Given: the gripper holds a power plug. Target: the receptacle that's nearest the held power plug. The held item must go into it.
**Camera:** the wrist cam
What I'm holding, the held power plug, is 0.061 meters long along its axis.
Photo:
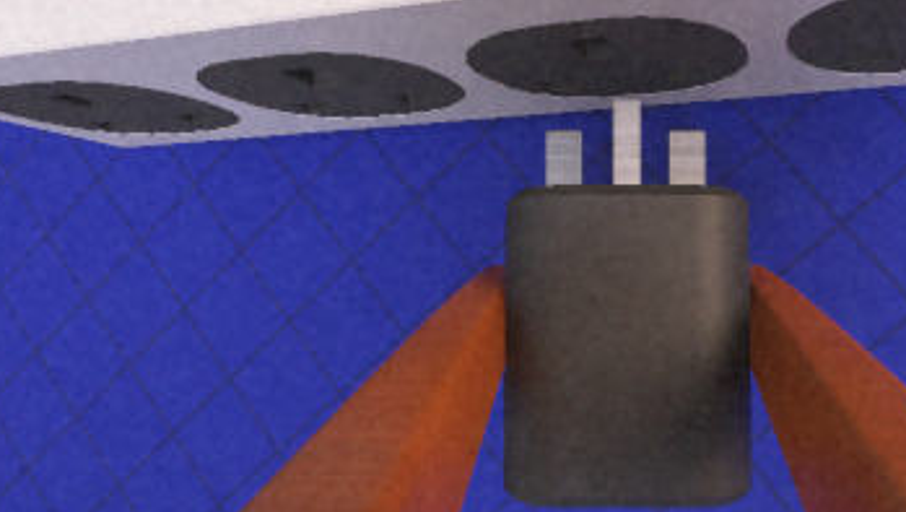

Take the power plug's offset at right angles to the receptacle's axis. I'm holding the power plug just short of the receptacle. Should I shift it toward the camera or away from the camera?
I should shift it toward the camera.

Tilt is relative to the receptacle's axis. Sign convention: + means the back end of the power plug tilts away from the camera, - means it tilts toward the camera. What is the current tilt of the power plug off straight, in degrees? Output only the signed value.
-2

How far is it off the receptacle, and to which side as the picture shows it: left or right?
2.9 mm to the right

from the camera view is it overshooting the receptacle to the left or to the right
to the right
